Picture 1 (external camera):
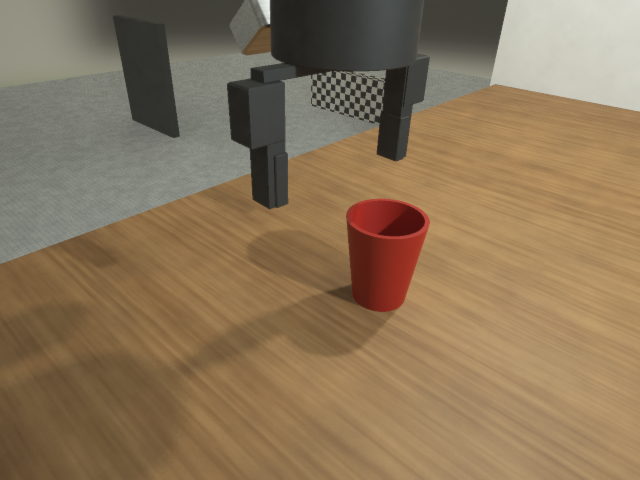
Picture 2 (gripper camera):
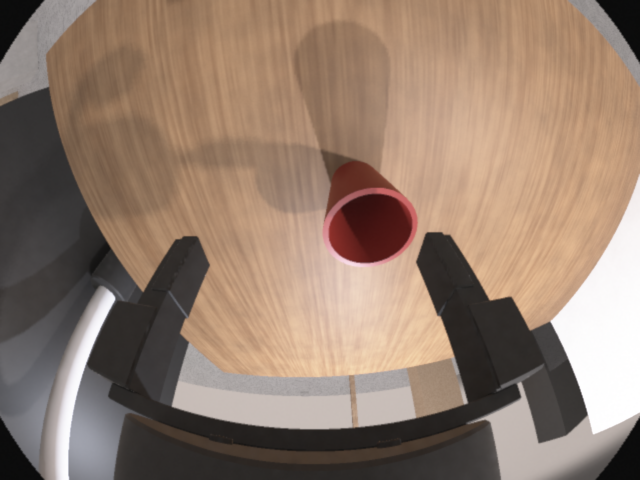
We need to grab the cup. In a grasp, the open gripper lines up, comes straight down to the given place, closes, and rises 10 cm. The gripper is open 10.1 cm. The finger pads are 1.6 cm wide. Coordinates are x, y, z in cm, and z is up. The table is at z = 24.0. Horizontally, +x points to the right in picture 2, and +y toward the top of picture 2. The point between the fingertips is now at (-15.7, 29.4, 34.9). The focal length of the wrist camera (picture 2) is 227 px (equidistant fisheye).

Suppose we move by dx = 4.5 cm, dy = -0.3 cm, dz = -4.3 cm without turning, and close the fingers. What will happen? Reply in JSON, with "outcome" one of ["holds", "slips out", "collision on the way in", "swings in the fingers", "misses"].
{"outcome": "holds"}

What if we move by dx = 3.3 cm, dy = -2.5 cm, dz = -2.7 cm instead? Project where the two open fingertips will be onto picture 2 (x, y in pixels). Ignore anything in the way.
(283, 253) and (440, 249)

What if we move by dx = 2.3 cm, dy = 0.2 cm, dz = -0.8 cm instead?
(252, 238) and (453, 235)

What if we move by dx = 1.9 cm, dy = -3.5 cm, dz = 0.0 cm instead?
(255, 299) and (430, 293)

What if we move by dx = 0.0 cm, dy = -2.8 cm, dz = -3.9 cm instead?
(238, 244) and (388, 241)
